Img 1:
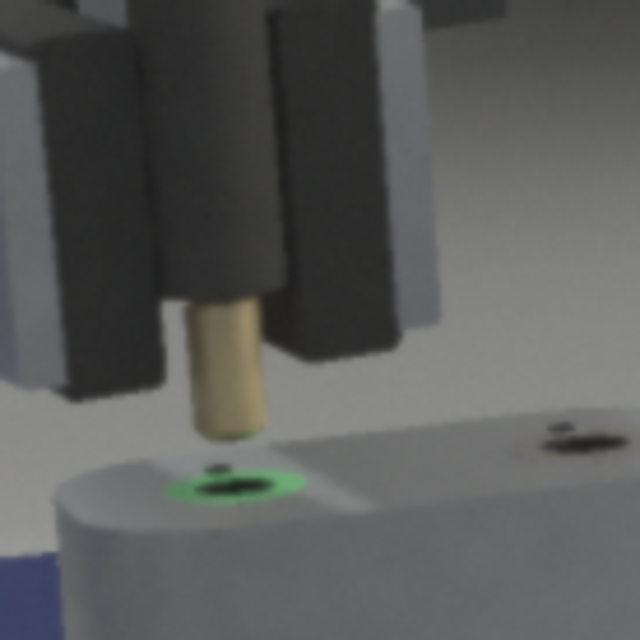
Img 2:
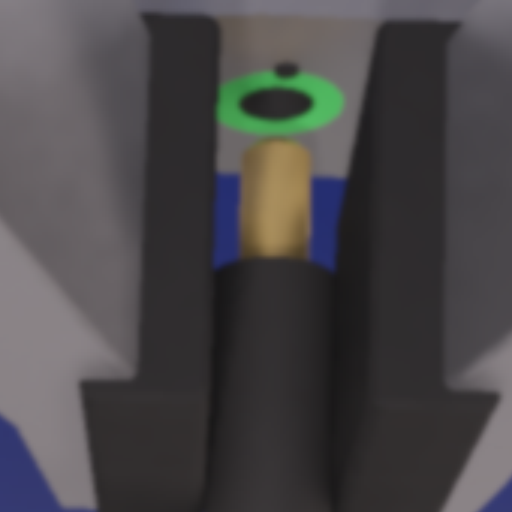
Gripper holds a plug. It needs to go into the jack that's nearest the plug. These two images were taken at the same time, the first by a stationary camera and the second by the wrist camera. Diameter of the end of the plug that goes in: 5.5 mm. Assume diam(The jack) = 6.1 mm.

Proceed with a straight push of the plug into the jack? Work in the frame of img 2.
Yes. It's lined up and straight, so guide it straight in.
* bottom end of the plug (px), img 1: [231, 436]
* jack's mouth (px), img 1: [235, 487]
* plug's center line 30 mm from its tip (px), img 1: [195, 22]
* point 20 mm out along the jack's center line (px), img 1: [218, 215]
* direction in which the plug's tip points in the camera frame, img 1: [0.12, 0.93, 0.36]
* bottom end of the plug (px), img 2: [276, 147]
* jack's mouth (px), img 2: [276, 103]
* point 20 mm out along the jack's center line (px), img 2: [277, 344]
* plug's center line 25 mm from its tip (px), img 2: [268, 453]
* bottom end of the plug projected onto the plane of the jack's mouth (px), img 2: [276, 103]
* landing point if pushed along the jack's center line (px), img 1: [234, 486]
